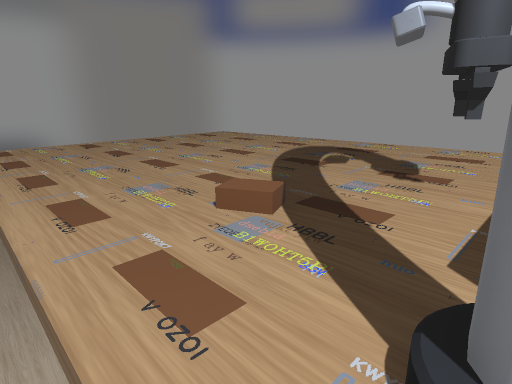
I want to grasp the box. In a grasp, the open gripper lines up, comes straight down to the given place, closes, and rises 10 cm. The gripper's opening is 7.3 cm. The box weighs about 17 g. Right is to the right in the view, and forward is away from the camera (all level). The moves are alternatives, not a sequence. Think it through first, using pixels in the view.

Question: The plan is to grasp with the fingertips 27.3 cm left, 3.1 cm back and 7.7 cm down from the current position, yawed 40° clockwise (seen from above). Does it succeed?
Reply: Open fingertips: (199, 196) and (259, 187)
Their height above the table: 1.0 cm
Way in: clear.
The fingers overlap it by 1.3 cm from their tips.
They meet a corner or a slope.
That's too steep for friction to hold.
Answer: No

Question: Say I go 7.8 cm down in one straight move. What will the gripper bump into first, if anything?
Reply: Path of the gripper's tip: (465, 117) to (454, 182)
Height above the table: 8.7 cm to 0.9 cm
Nothing is in the way.
Answer: Nothing
